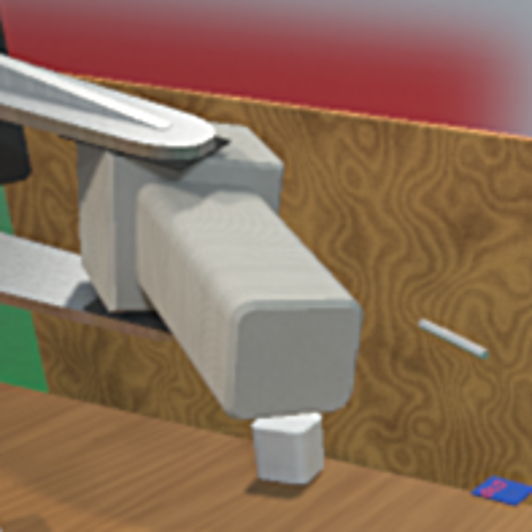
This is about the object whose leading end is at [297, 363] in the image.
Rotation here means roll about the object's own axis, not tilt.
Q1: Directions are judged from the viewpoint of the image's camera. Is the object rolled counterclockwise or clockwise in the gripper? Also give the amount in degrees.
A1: 4.4° clockwise

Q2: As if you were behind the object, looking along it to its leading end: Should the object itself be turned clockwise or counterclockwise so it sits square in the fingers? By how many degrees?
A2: 4.4° clockwise

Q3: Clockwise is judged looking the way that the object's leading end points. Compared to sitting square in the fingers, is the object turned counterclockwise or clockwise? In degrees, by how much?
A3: 4.4° counterclockwise
